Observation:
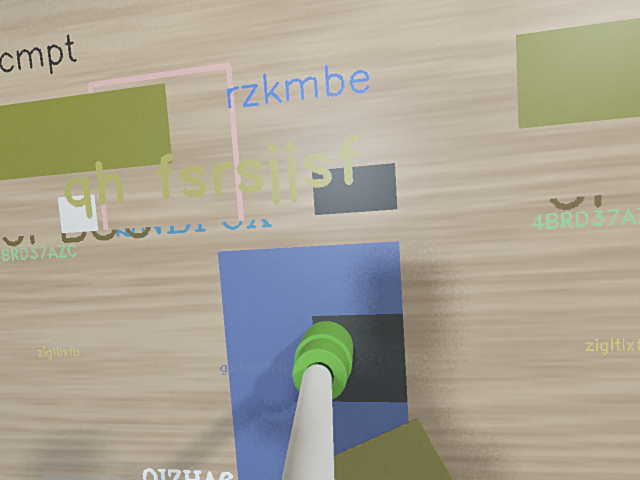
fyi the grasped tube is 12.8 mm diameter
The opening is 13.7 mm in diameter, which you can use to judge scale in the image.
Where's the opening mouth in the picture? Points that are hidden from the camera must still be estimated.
[319, 376]
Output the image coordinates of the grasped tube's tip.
[317, 379]
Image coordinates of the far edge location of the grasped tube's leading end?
[313, 393]
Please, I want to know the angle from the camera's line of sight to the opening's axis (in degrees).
28
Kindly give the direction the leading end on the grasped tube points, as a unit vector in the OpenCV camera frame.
[0.03, 0.04, 1.00]
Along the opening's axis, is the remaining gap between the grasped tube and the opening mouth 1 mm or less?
No
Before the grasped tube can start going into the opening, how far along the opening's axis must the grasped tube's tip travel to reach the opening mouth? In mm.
6 mm
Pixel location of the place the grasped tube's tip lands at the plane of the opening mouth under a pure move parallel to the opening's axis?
[318, 372]
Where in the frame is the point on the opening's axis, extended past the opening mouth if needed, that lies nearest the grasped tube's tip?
[317, 383]
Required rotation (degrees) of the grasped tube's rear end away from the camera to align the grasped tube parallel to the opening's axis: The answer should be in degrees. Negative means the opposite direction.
8
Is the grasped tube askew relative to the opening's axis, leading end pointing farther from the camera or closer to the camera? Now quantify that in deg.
8 deg farther
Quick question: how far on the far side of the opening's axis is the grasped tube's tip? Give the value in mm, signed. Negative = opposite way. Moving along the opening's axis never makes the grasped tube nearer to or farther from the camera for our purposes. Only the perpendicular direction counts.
-2
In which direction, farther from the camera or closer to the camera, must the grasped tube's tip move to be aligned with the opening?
Farther
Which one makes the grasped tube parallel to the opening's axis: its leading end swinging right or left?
Right
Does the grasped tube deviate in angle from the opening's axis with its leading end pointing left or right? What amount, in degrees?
4 deg left
